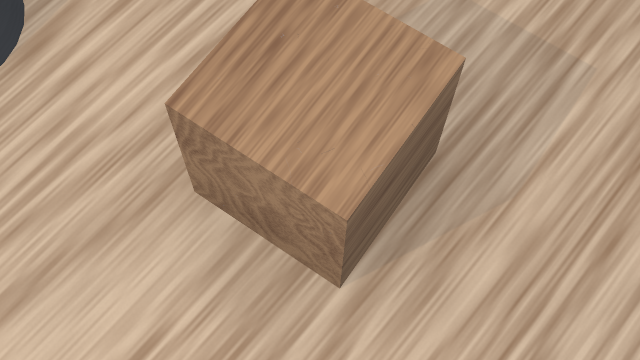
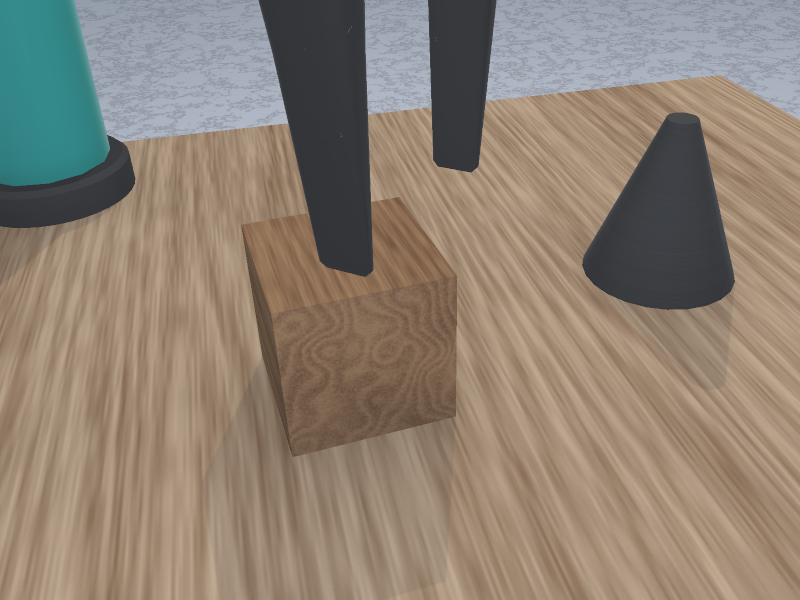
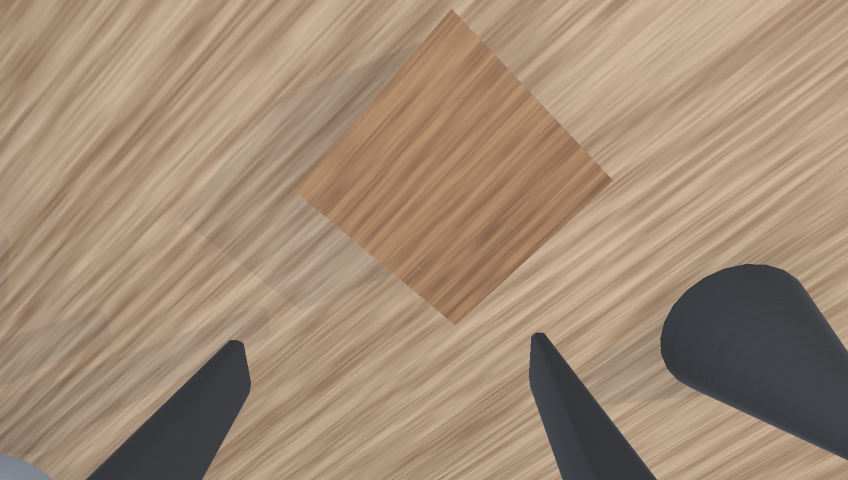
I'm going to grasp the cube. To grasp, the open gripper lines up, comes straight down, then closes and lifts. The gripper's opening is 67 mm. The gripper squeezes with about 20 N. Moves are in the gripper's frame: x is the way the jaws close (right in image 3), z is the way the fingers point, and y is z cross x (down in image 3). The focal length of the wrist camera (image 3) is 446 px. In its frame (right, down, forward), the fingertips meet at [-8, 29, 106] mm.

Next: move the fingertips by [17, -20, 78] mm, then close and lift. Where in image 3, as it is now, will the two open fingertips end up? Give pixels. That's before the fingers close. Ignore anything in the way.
[358, 197] and [532, 193]

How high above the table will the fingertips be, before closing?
13 mm

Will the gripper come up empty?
Yes.
